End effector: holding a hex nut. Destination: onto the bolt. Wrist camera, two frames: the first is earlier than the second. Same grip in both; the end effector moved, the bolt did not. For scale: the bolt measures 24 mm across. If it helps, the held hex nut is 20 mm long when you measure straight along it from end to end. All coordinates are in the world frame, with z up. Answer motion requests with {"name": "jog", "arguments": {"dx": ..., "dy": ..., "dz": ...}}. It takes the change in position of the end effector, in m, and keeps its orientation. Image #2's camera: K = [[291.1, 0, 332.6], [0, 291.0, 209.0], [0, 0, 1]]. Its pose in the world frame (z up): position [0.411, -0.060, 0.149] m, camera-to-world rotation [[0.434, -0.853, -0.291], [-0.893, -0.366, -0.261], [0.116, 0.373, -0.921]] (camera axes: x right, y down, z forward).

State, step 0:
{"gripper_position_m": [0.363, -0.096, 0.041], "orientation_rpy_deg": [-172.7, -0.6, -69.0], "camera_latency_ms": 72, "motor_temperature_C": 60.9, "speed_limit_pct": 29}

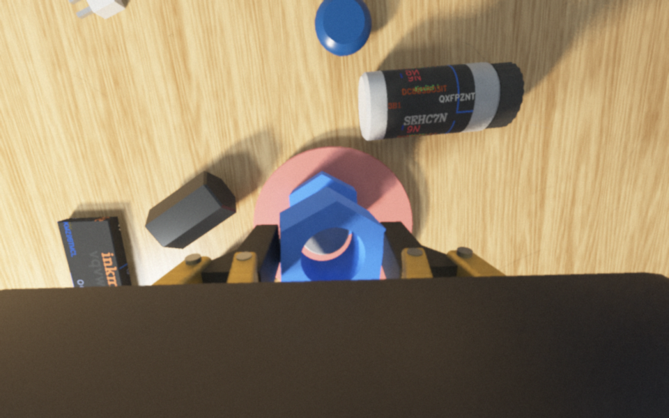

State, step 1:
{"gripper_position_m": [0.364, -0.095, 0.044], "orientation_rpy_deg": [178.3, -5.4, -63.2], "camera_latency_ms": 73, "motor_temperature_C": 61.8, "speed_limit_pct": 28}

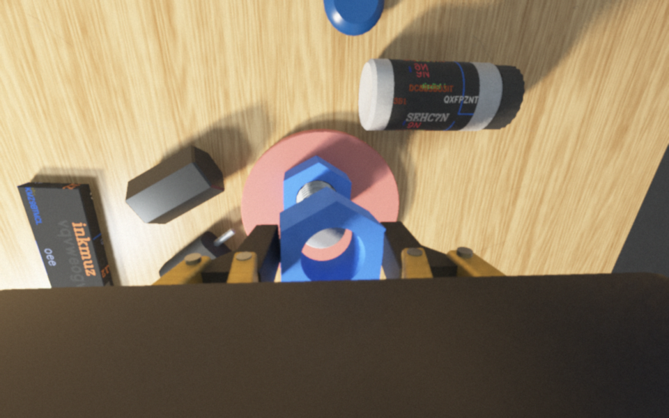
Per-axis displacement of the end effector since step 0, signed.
[0.001, 0.001, 0.003]

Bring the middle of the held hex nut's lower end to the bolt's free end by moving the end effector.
{"name": "jog", "arguments": {"dx": 0.000, "dy": 0.000, "dz": -0.009}}
